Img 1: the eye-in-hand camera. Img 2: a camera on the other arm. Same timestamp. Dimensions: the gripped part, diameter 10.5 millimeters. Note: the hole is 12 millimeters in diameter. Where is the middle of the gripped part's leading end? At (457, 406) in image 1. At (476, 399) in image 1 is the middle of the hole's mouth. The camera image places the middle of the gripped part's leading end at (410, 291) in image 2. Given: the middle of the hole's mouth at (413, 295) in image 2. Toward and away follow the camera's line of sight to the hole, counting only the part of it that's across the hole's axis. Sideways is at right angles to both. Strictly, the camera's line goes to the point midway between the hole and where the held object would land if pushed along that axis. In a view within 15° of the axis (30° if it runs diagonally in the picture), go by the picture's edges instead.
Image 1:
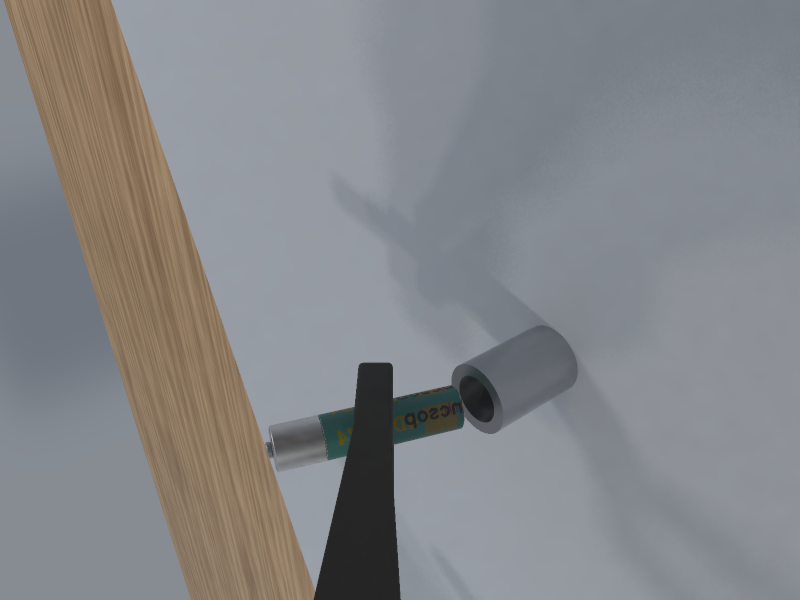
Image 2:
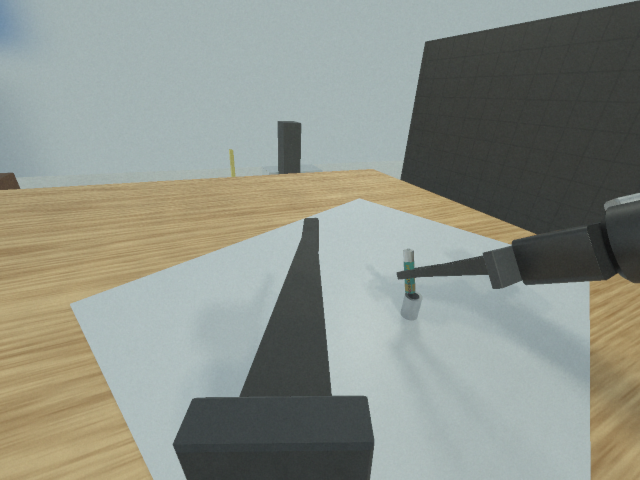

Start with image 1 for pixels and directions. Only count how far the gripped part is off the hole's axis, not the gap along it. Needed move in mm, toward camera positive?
3.9 mm
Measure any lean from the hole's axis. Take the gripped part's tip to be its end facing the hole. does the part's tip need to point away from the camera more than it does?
yes
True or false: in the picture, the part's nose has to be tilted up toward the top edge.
True
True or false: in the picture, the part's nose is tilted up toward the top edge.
False
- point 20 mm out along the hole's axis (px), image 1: (409, 436)
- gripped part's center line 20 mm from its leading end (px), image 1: (376, 425)
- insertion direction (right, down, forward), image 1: [0.79, -0.35, 0.50]
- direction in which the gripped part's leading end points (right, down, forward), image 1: [0.95, -0.18, 0.24]
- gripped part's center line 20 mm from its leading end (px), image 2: (409, 273)
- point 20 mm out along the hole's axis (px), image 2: (417, 279)
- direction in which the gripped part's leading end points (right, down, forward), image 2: [0.09, 0.99, 0.14]
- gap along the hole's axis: 3.3 mm
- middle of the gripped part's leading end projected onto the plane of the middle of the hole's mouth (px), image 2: (409, 294)
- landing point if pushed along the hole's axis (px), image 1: (467, 400)
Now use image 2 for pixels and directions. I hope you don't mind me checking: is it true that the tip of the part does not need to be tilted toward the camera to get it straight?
Yes
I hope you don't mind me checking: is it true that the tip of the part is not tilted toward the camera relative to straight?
No
